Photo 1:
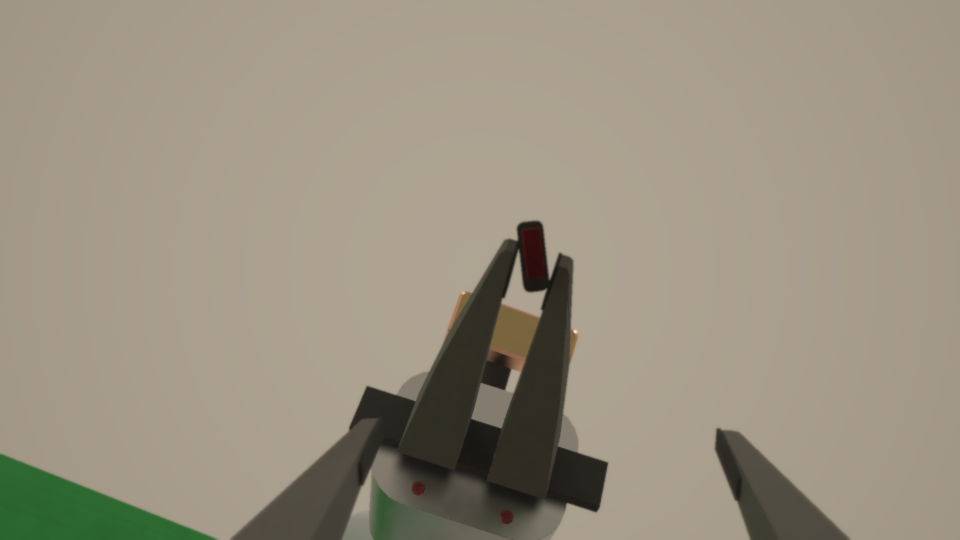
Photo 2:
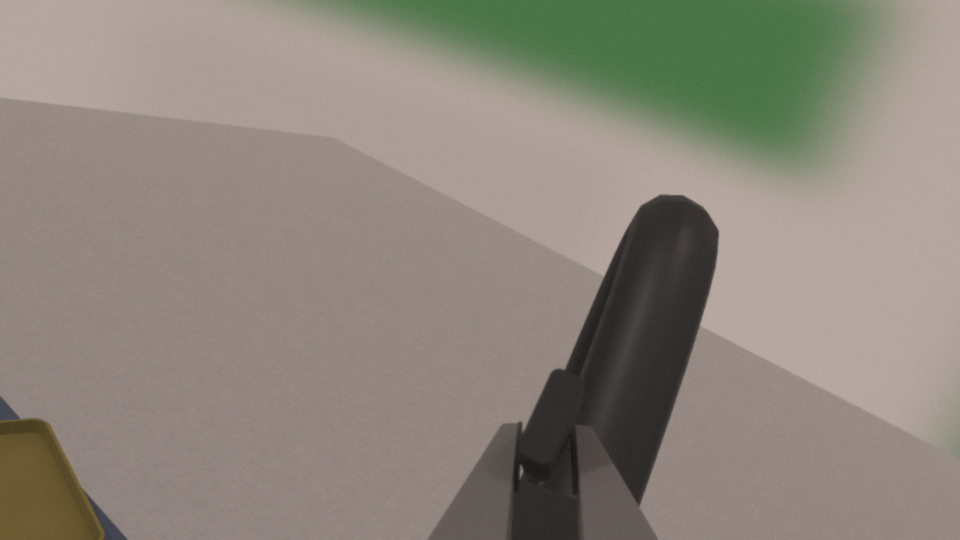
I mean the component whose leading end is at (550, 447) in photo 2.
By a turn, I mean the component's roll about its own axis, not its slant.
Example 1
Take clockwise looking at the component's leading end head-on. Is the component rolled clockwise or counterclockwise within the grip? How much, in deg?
Counterclockwise, 23 degrees

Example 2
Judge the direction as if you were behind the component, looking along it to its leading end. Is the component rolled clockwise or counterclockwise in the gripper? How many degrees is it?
Clockwise, 23 degrees

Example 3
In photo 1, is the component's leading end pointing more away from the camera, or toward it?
Toward

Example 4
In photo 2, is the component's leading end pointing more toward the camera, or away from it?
Away
